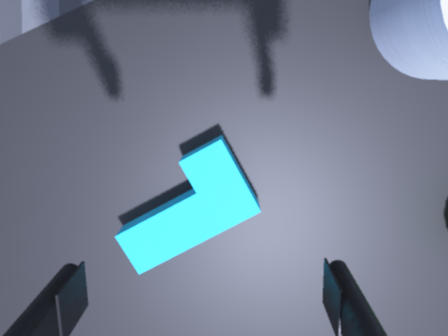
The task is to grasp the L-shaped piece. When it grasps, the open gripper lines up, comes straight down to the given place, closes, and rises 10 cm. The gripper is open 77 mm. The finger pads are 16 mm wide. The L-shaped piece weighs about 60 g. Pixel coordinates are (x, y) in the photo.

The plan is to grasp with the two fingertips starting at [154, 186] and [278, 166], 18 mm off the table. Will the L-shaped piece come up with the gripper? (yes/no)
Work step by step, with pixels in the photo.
Way in: clear.
The fingers overlap it by 3 mm from their tips.
Width at the pads: 35 mm
Once gripped, the pads press on it about 10° from head-on.
Weight: about 60 g
Center of mass: [193, 208], 26 mm horizontally from the middle of where it's gripped
The pads can hold that.
Answer: yes
